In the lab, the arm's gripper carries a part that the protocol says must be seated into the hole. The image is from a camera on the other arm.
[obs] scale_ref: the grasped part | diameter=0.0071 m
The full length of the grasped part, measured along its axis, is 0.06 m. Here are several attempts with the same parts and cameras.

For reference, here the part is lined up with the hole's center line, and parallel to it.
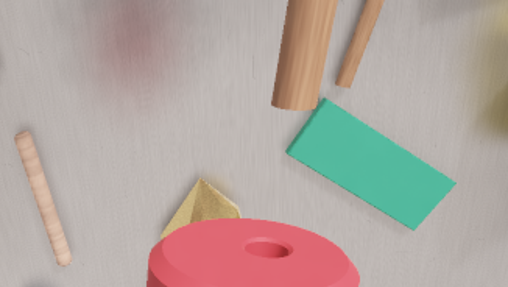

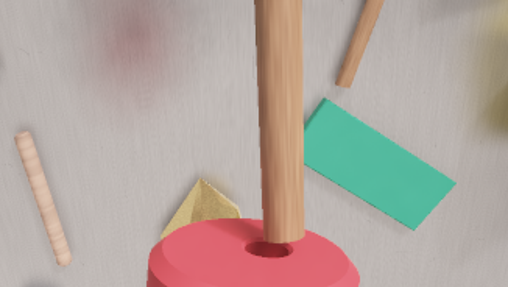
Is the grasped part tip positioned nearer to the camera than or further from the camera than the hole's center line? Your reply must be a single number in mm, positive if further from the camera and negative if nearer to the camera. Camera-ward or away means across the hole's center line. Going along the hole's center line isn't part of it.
0
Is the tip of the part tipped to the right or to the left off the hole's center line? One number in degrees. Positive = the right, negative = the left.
11.8
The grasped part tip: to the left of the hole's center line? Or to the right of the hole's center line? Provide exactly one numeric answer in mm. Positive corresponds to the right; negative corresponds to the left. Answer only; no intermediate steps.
2
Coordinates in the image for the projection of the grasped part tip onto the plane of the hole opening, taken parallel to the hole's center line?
(281, 249)

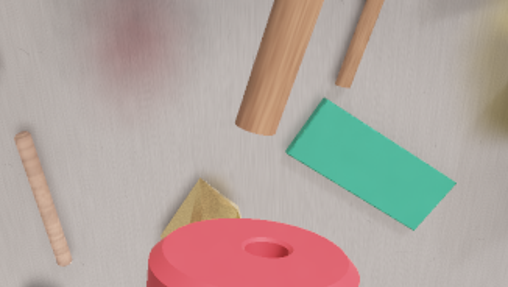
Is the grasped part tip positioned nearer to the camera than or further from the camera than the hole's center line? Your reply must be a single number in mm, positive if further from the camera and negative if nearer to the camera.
1
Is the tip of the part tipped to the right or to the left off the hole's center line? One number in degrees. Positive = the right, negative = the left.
-10.6
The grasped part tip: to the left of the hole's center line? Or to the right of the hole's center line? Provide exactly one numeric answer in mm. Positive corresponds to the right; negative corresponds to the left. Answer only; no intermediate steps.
-5
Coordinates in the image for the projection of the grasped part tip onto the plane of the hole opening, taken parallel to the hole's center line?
(237, 240)

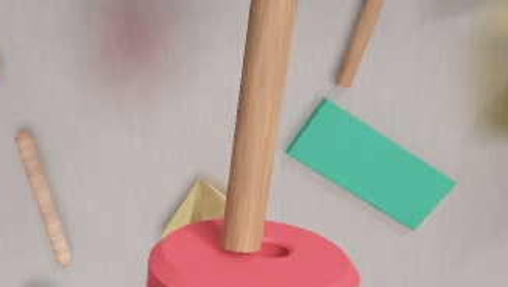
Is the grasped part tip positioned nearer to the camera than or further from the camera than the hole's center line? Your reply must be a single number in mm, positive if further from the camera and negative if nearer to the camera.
-3
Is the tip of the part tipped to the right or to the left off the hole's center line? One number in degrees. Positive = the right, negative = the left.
1.4
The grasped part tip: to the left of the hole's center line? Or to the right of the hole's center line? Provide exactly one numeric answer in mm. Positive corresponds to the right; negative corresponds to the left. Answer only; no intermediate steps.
-5
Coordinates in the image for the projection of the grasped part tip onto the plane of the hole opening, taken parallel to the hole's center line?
(239, 251)

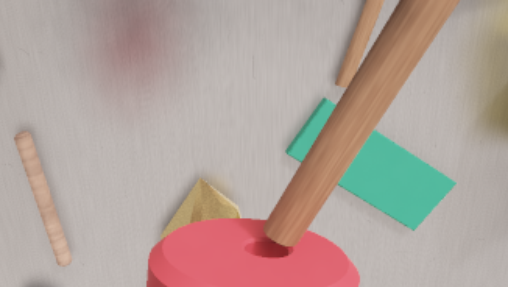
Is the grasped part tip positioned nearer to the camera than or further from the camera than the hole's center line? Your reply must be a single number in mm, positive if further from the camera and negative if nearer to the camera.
3
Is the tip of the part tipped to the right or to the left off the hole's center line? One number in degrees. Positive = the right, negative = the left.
-19.5
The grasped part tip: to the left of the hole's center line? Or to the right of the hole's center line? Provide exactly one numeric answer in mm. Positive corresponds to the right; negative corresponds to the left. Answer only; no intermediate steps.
2
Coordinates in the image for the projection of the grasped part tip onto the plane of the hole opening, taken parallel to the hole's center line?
(279, 241)

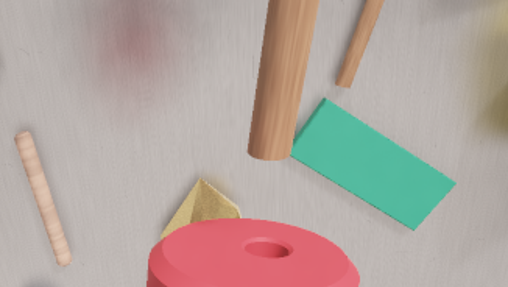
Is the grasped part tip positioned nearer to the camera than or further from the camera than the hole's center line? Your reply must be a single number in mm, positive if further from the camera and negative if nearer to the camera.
-1
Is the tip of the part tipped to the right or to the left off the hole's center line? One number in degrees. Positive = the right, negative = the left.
0.1
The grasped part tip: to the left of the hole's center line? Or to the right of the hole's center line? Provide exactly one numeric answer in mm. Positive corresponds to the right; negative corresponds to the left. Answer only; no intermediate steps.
-3
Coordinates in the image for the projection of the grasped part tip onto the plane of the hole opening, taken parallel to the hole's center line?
(252, 247)

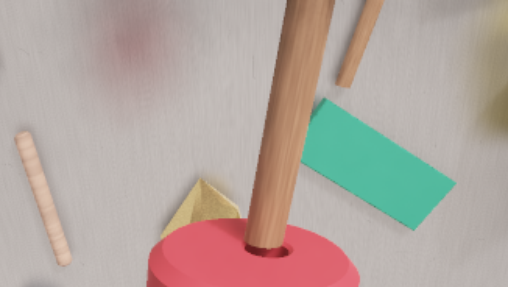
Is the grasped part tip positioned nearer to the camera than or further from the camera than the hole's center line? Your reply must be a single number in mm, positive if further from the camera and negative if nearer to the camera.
2
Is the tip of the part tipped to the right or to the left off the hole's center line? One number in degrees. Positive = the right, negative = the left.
-1.0
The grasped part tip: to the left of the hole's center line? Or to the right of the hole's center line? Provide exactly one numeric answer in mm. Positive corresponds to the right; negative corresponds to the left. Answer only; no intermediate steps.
-1
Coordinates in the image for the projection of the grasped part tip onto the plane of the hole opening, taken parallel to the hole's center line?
(262, 242)

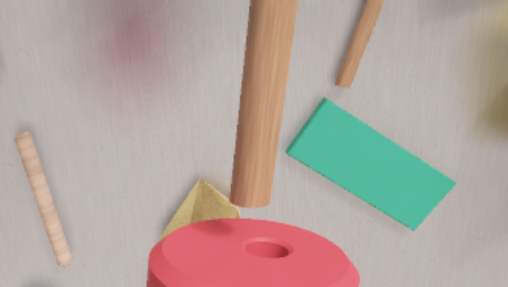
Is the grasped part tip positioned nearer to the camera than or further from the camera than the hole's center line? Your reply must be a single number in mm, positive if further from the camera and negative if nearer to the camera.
0
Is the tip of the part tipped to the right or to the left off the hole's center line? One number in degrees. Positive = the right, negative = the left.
2.0
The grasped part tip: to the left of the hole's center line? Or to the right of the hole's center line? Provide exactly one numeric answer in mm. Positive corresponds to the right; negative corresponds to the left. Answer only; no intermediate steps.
-4
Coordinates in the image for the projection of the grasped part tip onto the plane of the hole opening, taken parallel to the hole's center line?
(242, 243)
